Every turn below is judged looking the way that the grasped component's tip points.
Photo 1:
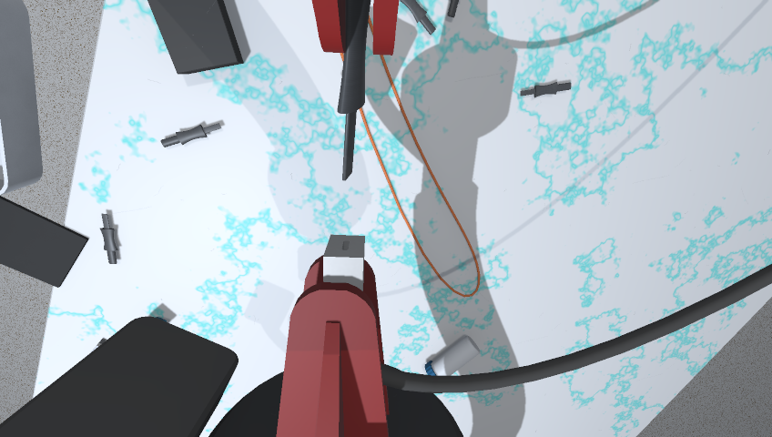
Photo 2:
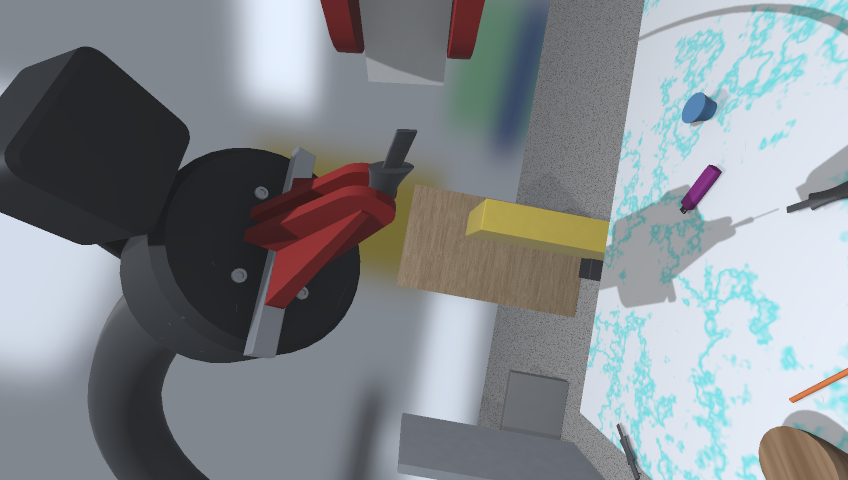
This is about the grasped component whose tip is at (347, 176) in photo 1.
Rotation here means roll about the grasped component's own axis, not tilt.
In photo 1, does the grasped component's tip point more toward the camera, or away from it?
away
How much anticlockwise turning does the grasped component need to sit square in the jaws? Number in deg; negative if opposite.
15
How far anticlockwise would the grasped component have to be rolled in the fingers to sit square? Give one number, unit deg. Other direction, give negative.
15
